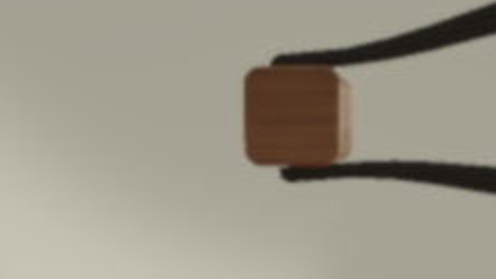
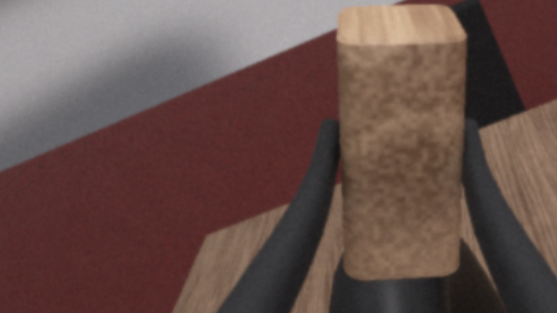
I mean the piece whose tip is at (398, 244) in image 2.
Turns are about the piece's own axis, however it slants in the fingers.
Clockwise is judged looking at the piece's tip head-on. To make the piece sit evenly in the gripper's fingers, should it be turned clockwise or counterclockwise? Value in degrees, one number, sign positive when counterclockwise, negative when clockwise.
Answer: 4.6
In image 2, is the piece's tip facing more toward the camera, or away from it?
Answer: away
